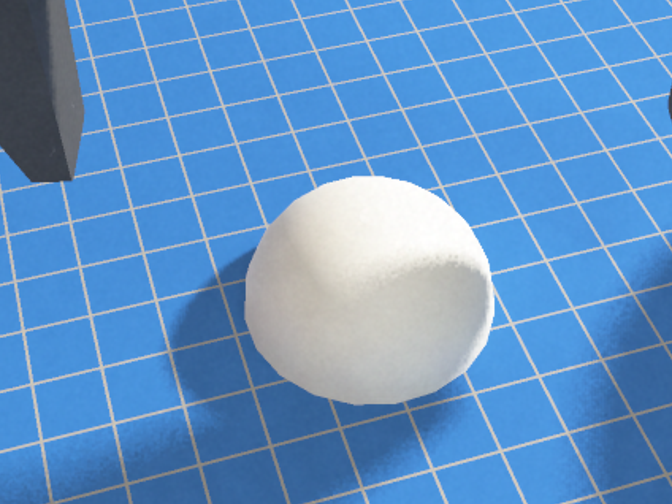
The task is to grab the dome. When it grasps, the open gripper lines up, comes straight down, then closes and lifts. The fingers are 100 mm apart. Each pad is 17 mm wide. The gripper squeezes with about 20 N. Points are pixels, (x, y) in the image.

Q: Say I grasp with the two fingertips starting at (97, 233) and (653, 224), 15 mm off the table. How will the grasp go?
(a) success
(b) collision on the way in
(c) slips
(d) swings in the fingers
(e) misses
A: c
